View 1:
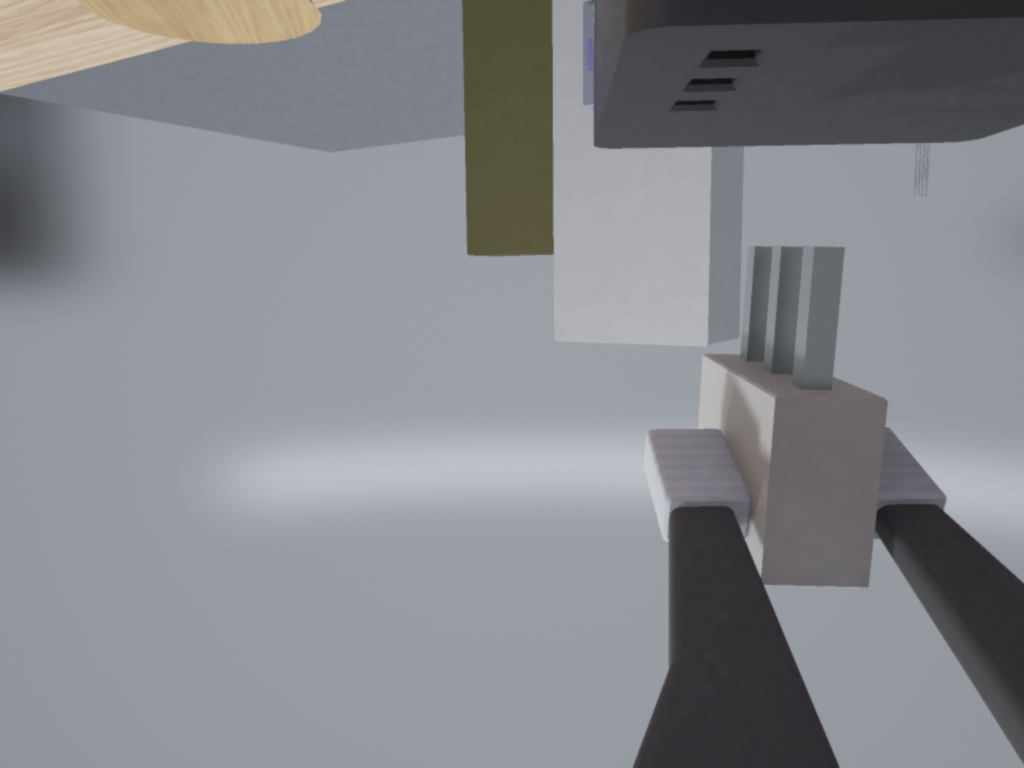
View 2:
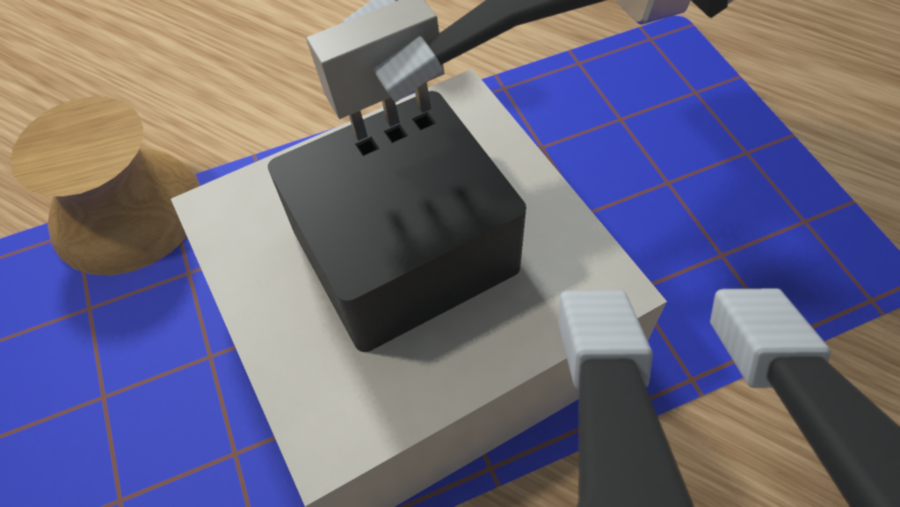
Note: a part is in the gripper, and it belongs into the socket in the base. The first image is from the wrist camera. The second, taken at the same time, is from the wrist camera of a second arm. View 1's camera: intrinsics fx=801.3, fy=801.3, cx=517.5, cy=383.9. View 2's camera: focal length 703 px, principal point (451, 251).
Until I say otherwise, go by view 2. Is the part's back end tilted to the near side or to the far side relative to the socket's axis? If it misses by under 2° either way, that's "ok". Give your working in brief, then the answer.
Leading end at (393, 121)
30 mm back along its center line: (377, 53)
If it were straight, that would be at (382, 54)
The difference has a component of 1.3 px to the far side
At about 2.27 px/mm, that's 1.3 / 2.27 = 0.6 mm
Its back end leans asin(0.6 / 30) = 1° that way, so its leading end points to the near side
Answer: ok
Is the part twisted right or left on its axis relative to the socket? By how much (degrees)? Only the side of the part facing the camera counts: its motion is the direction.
3° left
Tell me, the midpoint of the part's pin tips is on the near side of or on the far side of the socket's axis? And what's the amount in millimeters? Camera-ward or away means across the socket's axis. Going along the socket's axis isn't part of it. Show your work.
View 2: leading end at (393, 121), socket at (395, 133)
View 1: leading end at (790, 246), socket at (714, 85)
Let g be the gap along the axis, d the offset away from view 2's camera, and s the offset to the right in view 2
s ≈ -0.4 mm
In view 2 it looks 4.1 mm out along the axis: 0.67 g + 0.74 d = 4.1
In view 1 it looks 20.9 mm out along the axis: 0.98 g - 0.11 d - 0.19 s = 20.9
Solving: g = 19.9 mm, d = -12.4 mm
Answer: 12.4 mm to the near side
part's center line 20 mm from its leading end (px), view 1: (778, 393)
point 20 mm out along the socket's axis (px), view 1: (710, 246)
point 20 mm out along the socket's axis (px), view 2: (390, 95)
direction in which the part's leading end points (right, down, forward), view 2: [0.09, 0.54, 0.84]
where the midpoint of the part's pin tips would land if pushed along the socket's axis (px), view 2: (398, 159)
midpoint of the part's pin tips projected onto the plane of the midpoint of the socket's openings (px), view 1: (795, 91)
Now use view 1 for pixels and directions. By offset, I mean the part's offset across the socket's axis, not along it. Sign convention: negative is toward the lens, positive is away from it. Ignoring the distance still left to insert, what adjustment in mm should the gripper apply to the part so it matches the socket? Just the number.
-7.3
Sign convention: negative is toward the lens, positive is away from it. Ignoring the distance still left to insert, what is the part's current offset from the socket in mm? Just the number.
7.3
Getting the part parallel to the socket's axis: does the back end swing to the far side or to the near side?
near side
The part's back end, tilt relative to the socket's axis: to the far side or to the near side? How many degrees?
2° to the far side
